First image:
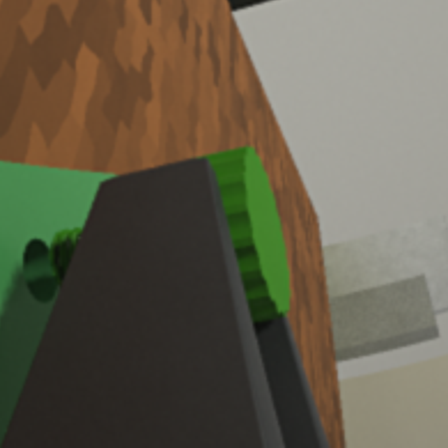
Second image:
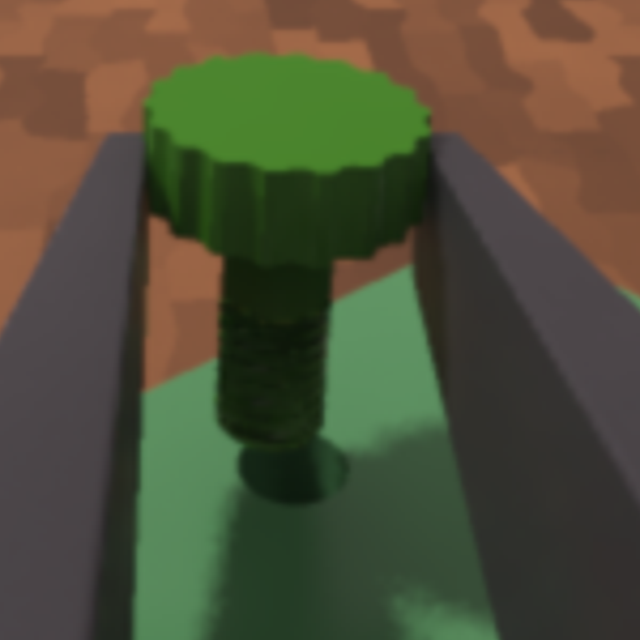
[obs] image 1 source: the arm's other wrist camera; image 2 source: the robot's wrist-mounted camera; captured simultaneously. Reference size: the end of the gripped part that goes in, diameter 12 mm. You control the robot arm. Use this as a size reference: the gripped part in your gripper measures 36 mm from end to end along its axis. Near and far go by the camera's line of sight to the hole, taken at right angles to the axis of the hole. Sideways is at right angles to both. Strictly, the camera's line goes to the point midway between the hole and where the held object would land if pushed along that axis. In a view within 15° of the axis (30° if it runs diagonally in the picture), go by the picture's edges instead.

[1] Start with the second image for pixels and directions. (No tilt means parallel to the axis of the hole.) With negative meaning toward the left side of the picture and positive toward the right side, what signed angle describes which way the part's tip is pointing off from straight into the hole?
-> -2°
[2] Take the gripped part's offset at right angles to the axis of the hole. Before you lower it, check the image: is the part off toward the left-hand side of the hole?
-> Yes
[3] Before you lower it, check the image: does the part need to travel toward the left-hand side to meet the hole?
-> No
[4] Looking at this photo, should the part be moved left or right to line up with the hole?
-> It should be moved right.
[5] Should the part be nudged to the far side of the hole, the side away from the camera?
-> Yes
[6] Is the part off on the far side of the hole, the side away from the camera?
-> No
